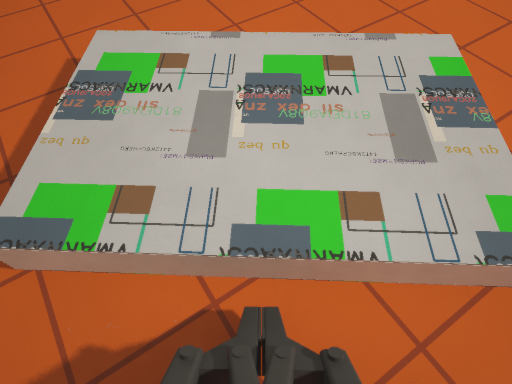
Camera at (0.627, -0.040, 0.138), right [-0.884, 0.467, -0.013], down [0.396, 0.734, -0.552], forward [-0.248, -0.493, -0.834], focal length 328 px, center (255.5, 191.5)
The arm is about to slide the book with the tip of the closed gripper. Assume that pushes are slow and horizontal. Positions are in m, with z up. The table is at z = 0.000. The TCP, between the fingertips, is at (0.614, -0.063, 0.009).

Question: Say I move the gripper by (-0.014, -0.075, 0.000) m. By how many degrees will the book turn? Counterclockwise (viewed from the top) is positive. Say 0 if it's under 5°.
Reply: -15

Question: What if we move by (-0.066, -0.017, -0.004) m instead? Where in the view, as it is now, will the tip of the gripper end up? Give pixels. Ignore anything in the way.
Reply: (370, 221)
